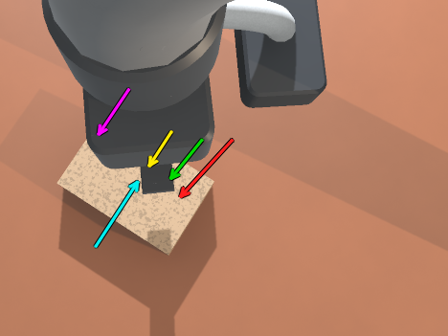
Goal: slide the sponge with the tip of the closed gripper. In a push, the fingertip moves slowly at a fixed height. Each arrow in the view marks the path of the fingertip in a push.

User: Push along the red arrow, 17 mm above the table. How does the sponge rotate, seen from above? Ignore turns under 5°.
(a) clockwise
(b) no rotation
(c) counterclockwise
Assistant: a
